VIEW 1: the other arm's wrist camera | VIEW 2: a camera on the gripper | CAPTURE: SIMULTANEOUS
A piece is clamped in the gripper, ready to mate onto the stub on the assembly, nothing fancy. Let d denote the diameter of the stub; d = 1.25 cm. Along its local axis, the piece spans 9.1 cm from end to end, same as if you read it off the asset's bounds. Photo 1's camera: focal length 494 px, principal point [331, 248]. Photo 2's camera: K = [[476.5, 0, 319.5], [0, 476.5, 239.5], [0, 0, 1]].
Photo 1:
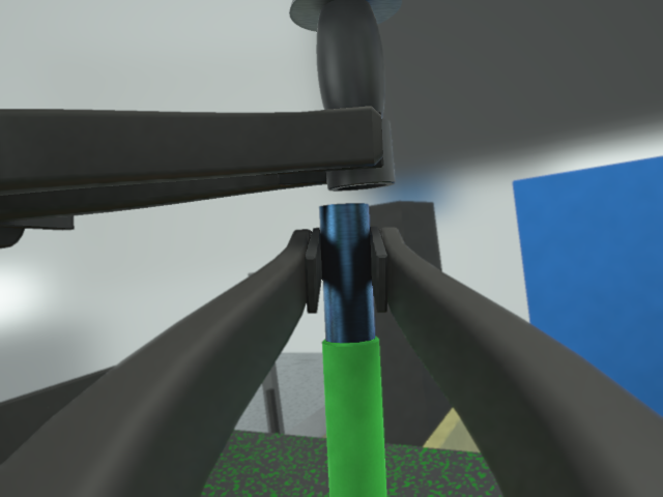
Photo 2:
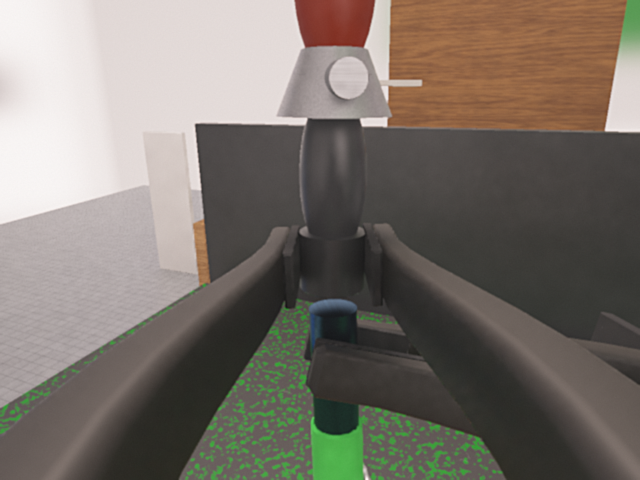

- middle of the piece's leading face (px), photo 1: [361, 187]
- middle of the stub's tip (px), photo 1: [343, 205]
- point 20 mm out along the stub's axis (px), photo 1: [339, 125]
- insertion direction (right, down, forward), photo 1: [0.05, 1.00, 0.00]
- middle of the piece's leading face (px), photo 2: [331, 286]
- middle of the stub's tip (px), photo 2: [332, 308]
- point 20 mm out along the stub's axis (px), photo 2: [330, 232]
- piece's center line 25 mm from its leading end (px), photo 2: [332, 193]
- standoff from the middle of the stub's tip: 4.3 mm
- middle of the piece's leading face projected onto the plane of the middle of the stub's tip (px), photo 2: [332, 301]
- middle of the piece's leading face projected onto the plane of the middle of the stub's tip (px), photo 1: [362, 204]
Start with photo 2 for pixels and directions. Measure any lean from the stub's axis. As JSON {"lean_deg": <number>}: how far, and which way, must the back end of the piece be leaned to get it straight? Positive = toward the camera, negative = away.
{"lean_deg": -2}
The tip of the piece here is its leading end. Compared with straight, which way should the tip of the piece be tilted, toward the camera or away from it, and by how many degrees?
Toward the camera, 2°
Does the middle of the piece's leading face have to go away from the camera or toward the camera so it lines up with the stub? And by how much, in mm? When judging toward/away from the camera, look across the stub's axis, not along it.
4.7 mm toward
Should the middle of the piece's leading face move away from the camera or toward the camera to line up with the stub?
toward
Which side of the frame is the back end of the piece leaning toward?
Right
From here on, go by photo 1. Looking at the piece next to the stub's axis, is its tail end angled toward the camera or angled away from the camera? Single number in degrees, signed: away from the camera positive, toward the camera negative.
-2
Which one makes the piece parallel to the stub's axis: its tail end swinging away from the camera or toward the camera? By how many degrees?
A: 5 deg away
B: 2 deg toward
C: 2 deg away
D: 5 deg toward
C
